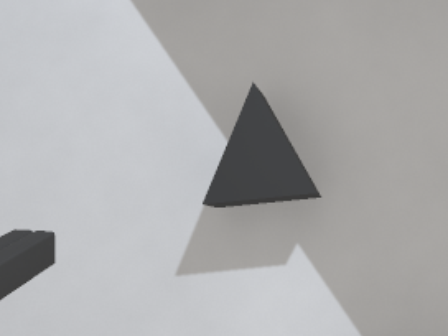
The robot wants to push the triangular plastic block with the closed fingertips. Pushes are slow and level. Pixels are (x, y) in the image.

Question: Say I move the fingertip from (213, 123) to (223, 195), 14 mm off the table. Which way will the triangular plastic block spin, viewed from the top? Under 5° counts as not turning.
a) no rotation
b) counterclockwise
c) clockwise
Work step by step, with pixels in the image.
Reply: In the image, it goes mostly down.
The center of mass is at (262, 162).
The push's line passes left of the center of mass.
Pushing down, left of the center of mass, turns it counterclockwise.
Answer: b
